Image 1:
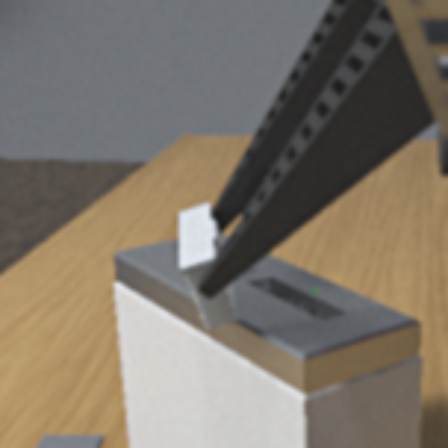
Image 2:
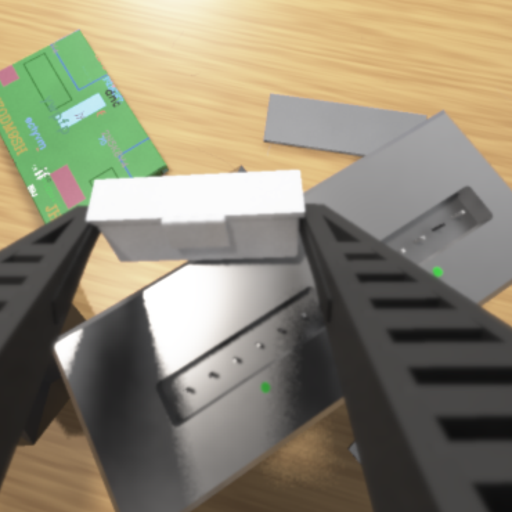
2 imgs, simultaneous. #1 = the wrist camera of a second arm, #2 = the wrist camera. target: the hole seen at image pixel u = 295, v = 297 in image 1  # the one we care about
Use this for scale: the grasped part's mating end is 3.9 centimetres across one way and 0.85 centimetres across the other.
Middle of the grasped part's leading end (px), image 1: (219, 294)
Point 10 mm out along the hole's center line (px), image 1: (294, 265)
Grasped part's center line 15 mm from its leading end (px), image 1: (201, 249)
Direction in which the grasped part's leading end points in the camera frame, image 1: [0.26, 0.84, 0.47]
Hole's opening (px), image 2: (246, 353)
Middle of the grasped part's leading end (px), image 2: (207, 241)
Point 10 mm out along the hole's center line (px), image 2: (248, 355)
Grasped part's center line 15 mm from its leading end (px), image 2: (197, 207)
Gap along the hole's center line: 5.2 mm
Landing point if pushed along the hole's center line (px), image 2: (208, 245)
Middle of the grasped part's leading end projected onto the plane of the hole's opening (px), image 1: (220, 311)
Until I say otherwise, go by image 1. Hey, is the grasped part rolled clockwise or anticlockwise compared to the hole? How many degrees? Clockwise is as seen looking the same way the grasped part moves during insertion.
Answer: Clockwise, 30°
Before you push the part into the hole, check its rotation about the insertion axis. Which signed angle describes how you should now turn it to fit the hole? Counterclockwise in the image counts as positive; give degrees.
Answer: +30°
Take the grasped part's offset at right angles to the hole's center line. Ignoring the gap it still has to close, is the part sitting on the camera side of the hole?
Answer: Yes
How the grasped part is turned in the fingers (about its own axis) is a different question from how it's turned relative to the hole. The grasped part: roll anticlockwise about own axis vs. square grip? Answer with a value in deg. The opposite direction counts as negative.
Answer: -1
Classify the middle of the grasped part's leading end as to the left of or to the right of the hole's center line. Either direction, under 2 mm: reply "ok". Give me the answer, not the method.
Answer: Left
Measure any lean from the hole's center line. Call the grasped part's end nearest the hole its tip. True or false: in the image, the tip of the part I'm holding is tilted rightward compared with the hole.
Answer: True
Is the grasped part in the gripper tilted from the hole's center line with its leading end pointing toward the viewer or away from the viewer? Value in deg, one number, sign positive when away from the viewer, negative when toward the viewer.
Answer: 6
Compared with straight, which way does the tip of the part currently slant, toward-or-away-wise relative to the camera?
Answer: Away from the camera
